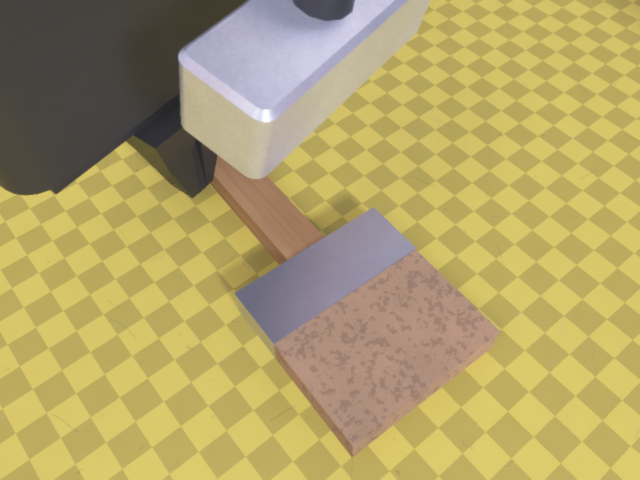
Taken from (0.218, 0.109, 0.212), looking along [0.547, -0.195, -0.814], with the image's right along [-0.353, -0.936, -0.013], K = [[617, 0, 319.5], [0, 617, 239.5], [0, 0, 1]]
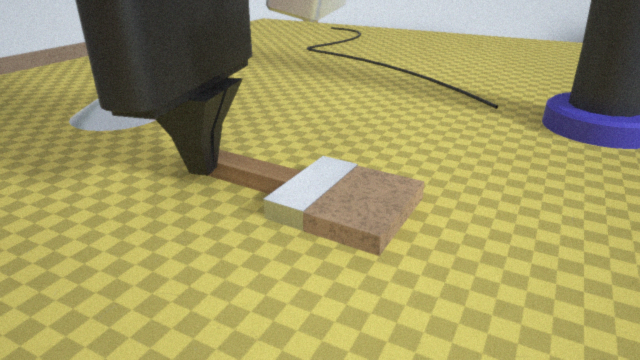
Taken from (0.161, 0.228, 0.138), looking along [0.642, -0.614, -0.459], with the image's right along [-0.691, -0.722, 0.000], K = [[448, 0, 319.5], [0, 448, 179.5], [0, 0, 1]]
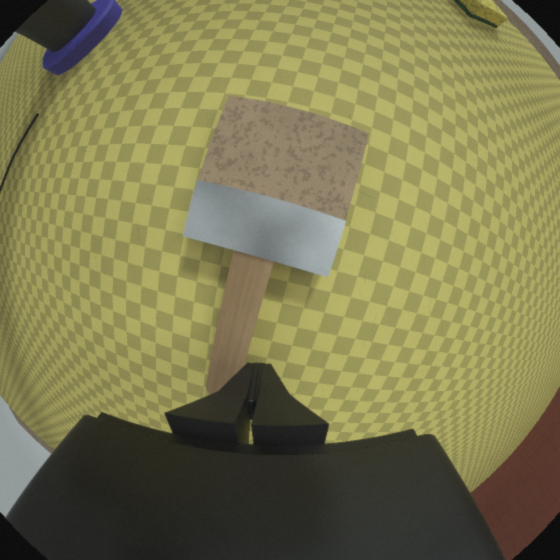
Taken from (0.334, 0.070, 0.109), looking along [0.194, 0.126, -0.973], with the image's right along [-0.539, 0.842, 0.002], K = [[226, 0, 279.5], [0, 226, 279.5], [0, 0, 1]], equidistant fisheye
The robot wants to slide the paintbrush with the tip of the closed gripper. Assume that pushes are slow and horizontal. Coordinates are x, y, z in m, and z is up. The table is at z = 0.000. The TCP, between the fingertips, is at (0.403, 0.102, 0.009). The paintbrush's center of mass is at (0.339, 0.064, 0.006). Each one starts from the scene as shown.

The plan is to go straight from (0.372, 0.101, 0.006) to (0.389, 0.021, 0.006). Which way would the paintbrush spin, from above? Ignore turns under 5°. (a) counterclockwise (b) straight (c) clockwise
c

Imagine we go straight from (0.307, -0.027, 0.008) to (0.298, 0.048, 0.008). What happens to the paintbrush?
It slides, and turns clockwise by about 20° (seen from above).
